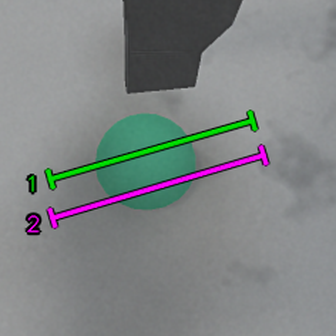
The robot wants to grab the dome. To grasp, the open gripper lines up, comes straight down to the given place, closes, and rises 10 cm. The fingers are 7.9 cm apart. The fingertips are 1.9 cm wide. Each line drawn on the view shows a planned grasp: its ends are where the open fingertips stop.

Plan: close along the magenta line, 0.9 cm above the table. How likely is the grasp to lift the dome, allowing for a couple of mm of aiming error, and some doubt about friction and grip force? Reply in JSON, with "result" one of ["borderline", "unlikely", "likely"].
{"result": "unlikely"}
